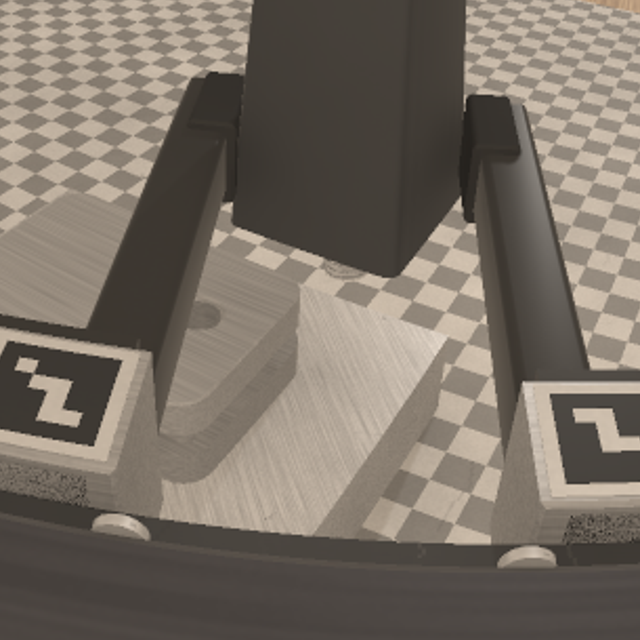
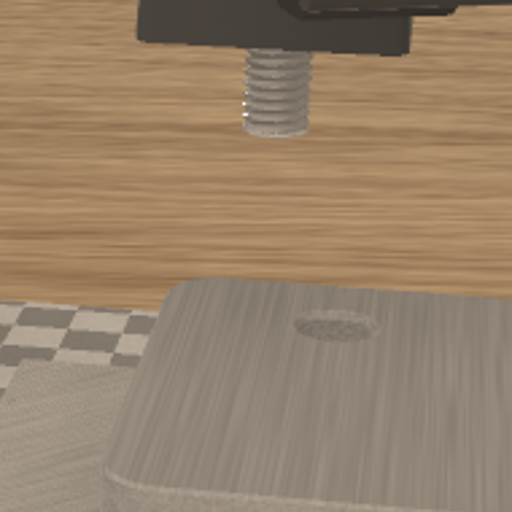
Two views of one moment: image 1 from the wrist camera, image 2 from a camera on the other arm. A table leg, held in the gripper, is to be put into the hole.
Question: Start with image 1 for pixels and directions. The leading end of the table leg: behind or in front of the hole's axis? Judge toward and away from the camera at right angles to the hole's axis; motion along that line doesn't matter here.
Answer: In front
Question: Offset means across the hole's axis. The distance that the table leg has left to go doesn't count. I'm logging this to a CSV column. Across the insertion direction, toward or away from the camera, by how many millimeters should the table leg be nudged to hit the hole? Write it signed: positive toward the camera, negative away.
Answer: -3.7
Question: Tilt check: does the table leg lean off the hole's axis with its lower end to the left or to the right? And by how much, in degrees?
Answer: Right, 1°
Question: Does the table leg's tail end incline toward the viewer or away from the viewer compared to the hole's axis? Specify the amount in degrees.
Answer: Away, 1°
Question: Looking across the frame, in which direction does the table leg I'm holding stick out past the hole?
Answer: To the right.
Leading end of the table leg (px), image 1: x=346, y=269
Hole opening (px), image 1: x=198, y=312
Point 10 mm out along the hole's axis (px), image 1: x=197, y=270
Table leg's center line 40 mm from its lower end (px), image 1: x=358, y=62
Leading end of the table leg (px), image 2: x=275, y=129
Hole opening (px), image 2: x=335, y=325
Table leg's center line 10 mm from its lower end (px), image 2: x=279, y=43
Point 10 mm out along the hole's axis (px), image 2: x=342, y=236
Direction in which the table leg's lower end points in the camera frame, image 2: [-0.02, 0.88, 0.47]
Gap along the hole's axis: 14.5 mm
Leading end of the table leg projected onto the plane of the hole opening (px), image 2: x=268, y=249
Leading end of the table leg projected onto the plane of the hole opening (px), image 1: x=341, y=331
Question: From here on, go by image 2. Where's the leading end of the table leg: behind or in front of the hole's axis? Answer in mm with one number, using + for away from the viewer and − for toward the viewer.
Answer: 24.9
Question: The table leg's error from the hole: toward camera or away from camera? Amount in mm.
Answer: Away from camera, 24.9 mm.
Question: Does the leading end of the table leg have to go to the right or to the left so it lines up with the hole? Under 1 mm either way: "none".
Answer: Right
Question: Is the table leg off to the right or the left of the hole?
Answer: It's off to the left.
